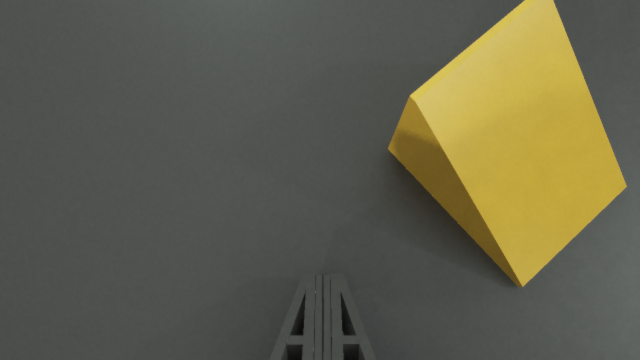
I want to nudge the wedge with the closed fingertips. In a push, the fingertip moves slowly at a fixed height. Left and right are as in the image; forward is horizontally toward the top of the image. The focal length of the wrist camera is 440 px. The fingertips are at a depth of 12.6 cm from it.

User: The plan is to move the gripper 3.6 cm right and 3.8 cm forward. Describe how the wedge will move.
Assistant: It slides, and turns clockwise by about 10° (seen from above).
